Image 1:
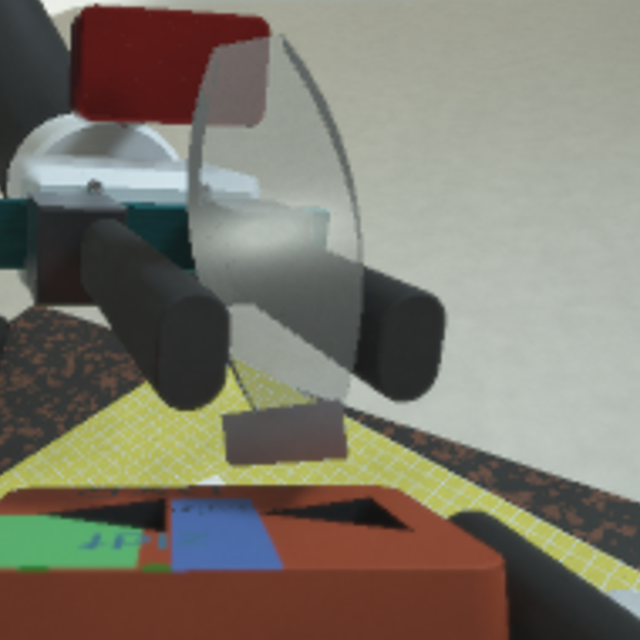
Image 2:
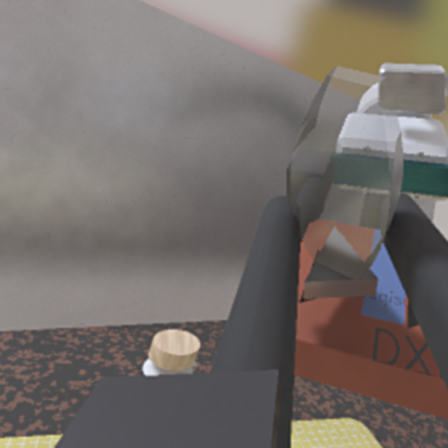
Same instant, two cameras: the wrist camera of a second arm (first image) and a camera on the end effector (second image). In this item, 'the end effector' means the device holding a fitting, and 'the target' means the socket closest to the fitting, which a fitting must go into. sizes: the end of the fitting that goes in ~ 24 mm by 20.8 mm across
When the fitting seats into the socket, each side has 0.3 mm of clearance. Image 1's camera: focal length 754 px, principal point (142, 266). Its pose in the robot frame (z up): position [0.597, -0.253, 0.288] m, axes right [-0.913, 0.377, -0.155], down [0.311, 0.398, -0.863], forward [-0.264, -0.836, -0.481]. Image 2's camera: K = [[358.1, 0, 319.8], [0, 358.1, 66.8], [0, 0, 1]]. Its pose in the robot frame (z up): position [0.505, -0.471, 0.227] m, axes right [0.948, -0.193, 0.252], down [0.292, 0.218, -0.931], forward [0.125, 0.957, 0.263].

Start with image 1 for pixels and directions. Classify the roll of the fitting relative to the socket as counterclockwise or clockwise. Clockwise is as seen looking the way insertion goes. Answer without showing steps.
Clockwise
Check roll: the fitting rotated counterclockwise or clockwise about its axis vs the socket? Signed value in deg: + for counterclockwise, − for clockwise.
-11
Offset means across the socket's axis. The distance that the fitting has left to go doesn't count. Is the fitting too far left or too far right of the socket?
left
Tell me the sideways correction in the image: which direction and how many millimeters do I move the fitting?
Right, 5.9 mm
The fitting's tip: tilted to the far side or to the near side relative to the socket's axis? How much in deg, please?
7° to the near side
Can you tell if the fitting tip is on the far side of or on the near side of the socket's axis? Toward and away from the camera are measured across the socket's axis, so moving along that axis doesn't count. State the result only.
Far side
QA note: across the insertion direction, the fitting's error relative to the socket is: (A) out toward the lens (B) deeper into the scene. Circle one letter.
B
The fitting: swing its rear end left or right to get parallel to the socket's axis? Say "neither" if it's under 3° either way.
Right
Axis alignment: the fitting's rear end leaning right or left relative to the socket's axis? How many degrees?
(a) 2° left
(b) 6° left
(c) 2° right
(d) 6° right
b
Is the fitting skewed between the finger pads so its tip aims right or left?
Right
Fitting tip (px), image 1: (307, 460)
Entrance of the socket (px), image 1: (345, 512)
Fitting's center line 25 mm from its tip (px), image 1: (287, 317)
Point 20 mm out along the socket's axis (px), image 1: (340, 388)
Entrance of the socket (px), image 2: (327, 277)
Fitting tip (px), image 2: (337, 278)
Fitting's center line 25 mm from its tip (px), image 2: (342, 227)
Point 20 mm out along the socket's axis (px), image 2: (327, 233)
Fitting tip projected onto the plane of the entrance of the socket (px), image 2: (337, 294)
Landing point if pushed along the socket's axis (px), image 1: (308, 505)
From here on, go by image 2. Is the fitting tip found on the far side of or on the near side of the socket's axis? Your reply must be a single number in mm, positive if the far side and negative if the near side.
-7.0
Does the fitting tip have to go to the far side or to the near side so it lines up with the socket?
Far side
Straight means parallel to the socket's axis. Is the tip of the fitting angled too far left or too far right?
Too far left
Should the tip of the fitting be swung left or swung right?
It should be swung right.
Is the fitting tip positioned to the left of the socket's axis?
No
